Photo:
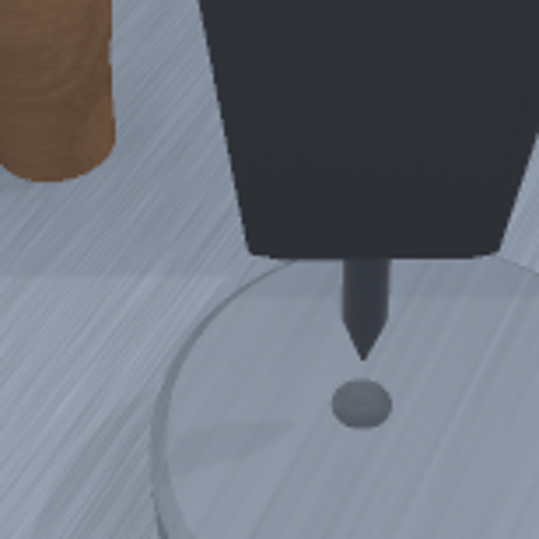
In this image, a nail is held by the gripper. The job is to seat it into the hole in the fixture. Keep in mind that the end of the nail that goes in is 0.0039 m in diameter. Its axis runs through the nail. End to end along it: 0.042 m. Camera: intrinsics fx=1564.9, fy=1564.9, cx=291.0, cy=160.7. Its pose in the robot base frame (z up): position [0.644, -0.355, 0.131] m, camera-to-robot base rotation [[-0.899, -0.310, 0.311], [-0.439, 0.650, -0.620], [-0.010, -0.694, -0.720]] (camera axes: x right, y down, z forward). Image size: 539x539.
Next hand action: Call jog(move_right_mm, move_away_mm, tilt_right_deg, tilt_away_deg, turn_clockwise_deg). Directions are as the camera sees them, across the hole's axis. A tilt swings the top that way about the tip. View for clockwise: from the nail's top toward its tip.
jog(0.0, 0.2, 0, 0, 0)
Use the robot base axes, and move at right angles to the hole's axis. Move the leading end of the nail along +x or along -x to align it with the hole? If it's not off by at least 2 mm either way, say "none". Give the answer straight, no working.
none
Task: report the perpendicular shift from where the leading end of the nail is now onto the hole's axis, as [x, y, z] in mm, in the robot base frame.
[0.1, -0.2, 0.0]
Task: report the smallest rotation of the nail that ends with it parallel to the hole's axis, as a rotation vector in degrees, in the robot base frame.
[0, 0, 0]
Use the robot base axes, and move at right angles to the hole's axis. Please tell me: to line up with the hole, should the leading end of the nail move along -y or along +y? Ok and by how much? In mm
0.2 mm -y
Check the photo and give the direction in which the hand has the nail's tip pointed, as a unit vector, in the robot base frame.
[0.00, 0.00, -1.00]
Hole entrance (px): [361, 404]
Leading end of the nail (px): [363, 357]
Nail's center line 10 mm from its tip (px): [366, 283]
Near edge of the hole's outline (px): [360, 429]
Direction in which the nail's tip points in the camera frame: [0.01, 0.69, 0.72]
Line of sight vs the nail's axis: 37 deg
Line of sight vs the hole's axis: 35 deg
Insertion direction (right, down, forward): [0.01, 0.69, 0.72]
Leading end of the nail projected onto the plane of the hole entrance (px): [361, 406]
